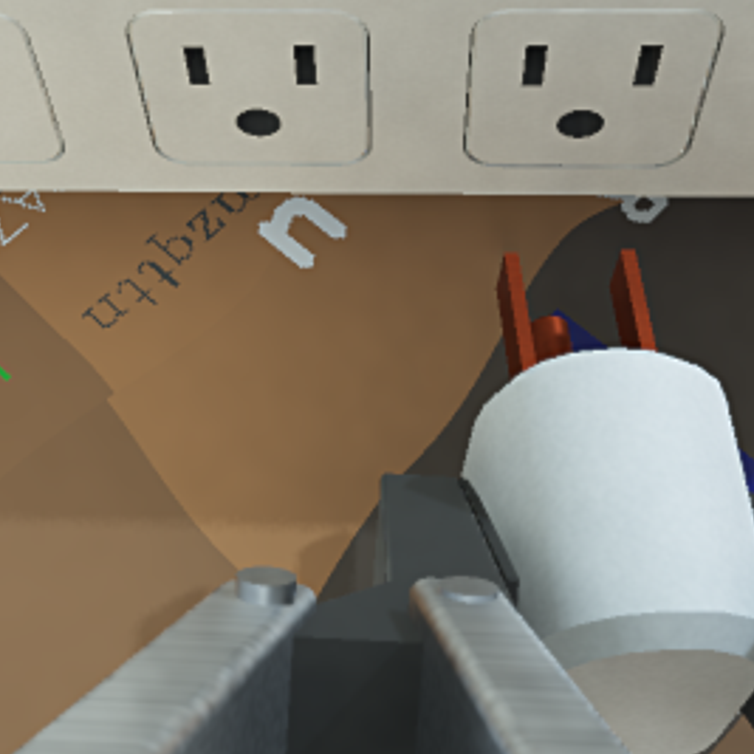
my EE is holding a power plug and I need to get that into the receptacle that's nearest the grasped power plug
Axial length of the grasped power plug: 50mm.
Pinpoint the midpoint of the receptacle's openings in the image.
[585, 94]
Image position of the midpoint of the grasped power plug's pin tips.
[555, 294]
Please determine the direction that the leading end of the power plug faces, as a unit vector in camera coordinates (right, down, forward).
[-0.05, -0.85, 0.53]
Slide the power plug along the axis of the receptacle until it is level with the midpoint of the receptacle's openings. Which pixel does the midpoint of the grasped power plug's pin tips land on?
[551, 114]
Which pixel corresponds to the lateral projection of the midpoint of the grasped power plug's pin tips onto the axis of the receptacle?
[592, 277]
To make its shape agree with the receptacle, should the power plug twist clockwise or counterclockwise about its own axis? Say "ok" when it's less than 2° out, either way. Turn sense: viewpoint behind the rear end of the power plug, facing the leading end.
counterclockwise
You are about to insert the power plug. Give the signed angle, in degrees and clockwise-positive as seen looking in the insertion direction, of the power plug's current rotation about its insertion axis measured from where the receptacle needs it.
+5°
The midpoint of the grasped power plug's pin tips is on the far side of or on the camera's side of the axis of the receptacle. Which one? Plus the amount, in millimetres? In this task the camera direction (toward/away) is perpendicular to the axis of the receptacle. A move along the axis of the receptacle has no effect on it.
far side, 3.5 mm
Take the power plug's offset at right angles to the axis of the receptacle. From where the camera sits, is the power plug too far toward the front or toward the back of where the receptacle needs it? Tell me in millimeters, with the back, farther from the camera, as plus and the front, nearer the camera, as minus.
+3.5 mm
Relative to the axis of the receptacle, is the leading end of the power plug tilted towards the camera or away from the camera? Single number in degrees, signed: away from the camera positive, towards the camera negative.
6
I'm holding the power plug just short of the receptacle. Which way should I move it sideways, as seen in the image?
Right.
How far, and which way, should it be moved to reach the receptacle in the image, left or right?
4.1 mm right
